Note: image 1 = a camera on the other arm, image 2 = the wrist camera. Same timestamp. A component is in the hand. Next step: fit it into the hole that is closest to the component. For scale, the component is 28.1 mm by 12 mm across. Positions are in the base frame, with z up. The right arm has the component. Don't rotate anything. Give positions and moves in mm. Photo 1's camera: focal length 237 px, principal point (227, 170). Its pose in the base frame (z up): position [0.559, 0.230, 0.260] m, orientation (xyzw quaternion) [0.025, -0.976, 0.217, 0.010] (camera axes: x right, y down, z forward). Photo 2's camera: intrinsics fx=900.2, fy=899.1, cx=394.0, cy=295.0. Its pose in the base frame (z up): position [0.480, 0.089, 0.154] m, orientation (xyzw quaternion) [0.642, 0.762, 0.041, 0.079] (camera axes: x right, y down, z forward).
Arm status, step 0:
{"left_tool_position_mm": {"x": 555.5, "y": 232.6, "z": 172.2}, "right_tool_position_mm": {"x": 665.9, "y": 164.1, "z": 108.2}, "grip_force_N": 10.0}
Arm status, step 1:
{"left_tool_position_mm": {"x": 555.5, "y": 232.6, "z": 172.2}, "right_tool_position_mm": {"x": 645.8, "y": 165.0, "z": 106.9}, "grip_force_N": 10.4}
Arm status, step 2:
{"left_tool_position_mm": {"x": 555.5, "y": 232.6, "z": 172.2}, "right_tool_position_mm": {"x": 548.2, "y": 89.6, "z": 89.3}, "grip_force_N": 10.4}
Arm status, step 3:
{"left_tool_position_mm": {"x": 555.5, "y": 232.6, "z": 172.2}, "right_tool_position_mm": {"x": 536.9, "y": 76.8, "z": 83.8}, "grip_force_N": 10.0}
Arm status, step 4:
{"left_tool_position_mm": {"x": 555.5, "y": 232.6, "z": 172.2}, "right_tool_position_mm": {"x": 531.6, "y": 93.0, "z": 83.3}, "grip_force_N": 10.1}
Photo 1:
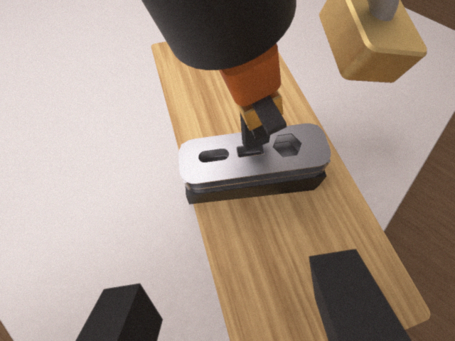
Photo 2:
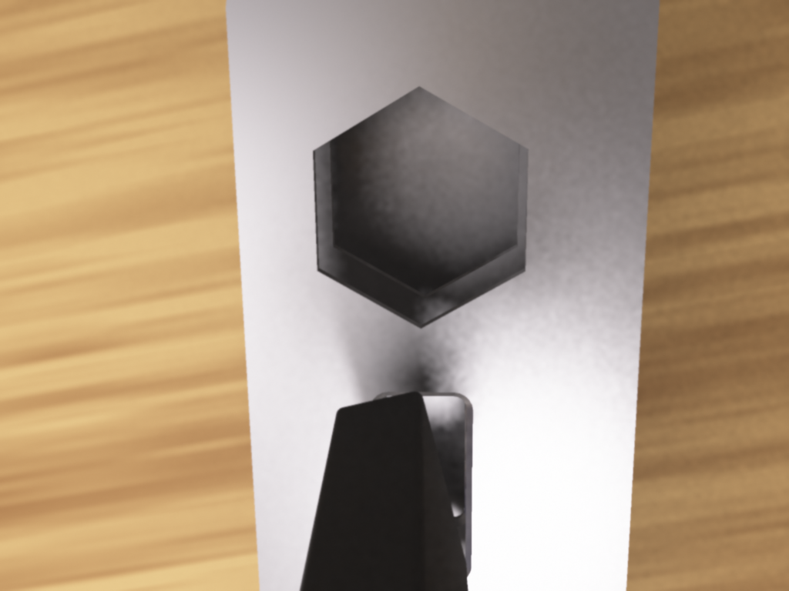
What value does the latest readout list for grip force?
10.1 N

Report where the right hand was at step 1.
{"x": 645.8, "y": 165.0, "z": 106.9}
